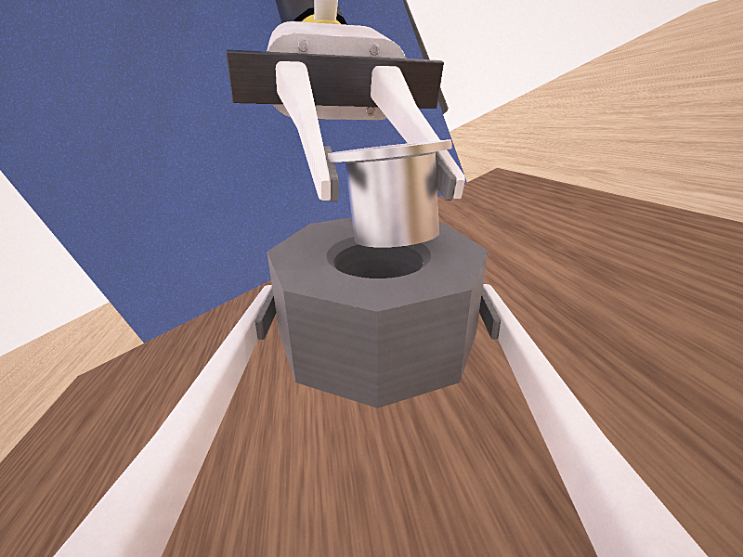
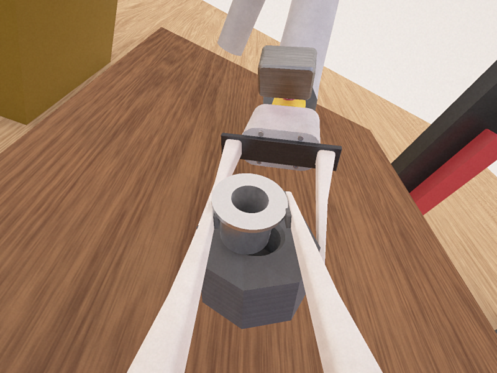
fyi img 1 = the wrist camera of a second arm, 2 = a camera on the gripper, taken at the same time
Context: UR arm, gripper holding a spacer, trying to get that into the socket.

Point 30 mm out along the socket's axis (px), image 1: (378, 141)
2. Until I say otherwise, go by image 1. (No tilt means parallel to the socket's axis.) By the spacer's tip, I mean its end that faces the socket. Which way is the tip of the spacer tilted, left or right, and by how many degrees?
Right, 5.8 degrees
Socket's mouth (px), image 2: (256, 234)
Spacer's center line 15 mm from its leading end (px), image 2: (247, 212)
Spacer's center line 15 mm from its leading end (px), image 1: (391, 181)
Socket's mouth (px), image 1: (378, 253)
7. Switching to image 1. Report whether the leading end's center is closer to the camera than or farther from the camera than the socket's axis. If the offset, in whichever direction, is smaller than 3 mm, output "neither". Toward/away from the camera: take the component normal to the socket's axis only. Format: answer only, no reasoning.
Farther
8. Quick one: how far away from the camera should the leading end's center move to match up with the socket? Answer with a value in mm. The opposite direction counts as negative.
-4.2
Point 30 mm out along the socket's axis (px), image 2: (260, 184)
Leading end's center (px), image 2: (244, 232)
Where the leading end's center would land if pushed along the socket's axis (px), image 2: (244, 238)
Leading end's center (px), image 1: (396, 235)
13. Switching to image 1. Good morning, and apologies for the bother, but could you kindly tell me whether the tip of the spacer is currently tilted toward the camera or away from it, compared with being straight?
Toward
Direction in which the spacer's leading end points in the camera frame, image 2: [-0.10, 0.71, 0.69]
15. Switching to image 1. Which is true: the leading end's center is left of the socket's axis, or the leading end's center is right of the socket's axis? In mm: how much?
5.0 mm right
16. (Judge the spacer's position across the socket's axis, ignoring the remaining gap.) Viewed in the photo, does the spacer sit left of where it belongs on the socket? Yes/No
No
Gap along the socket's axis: 3.6 mm
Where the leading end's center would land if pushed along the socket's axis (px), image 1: (396, 247)
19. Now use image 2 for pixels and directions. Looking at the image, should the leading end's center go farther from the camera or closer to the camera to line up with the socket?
Farther
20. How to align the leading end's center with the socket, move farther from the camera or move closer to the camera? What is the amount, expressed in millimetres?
3.3 mm farther
